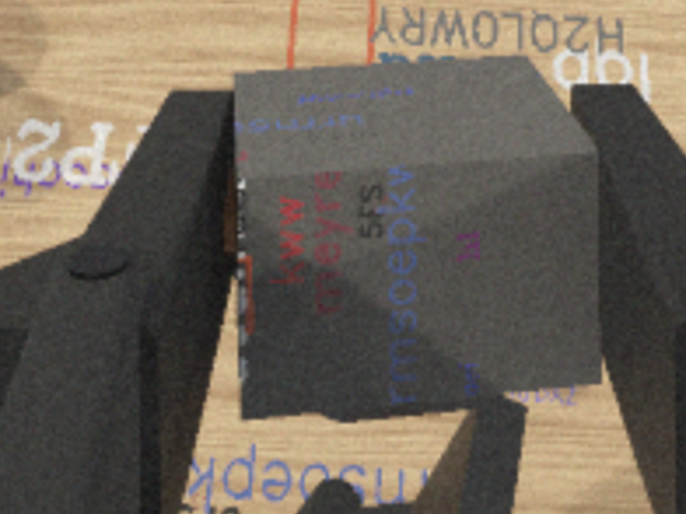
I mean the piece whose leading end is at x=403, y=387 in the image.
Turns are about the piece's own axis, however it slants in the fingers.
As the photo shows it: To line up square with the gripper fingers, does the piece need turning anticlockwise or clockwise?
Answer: Clockwise
